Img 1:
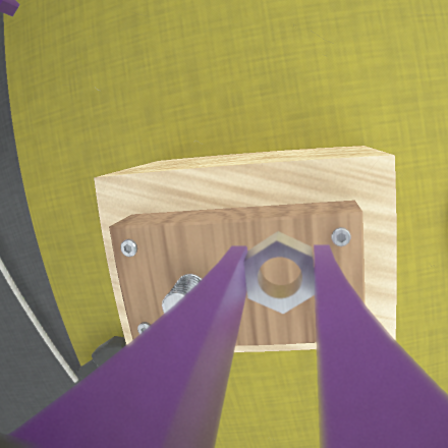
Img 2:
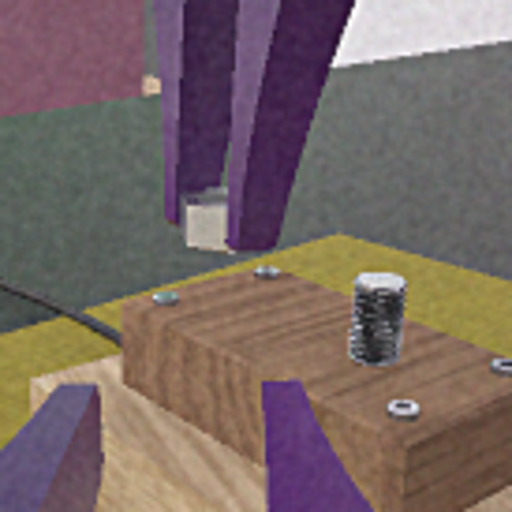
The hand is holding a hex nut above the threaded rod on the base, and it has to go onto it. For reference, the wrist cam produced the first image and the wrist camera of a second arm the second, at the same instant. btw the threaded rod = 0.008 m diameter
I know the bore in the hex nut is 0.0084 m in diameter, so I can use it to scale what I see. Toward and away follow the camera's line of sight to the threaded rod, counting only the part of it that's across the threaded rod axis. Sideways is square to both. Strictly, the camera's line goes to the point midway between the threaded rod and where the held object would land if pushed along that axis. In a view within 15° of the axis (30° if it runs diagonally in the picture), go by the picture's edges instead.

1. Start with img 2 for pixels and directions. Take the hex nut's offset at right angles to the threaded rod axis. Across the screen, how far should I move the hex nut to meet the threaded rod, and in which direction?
24.0 mm to the right

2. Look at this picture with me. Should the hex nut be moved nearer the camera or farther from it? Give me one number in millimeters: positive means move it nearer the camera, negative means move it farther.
+10.1 mm

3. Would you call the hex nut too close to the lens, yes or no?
No
